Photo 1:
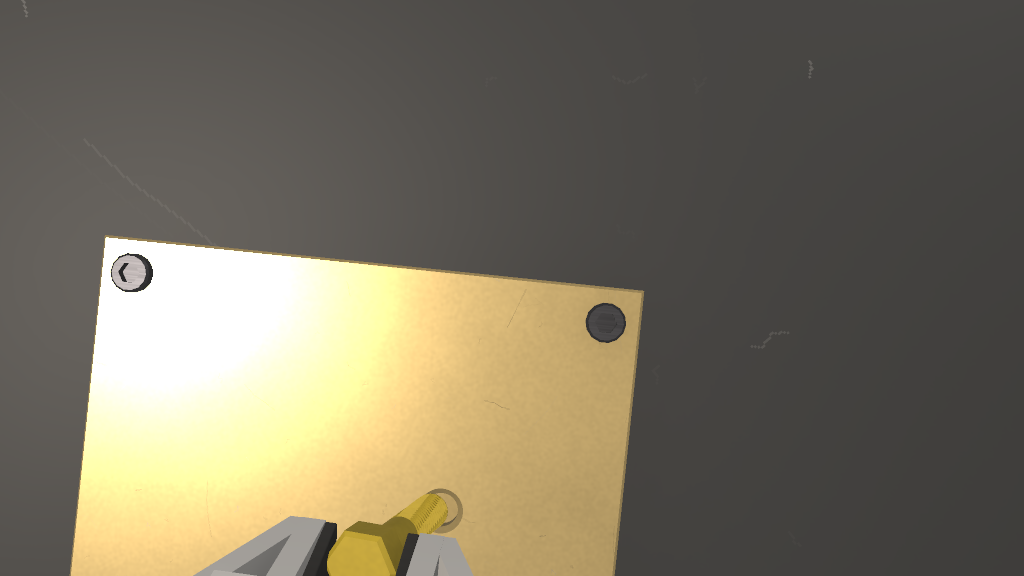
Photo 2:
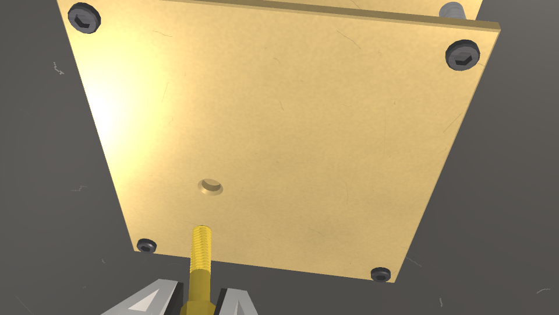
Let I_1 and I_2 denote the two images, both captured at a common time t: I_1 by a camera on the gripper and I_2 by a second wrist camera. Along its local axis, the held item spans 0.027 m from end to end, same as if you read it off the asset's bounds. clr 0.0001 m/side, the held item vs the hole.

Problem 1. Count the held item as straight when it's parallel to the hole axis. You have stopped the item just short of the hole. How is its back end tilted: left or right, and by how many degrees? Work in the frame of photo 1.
Left, 11.2°

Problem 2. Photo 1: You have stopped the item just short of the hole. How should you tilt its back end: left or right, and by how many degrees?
Right, 11.2°

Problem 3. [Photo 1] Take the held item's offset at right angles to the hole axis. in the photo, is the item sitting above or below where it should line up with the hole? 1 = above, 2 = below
1

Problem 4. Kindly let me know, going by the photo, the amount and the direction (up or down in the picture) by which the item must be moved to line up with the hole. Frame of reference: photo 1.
Down, 3.1 mm
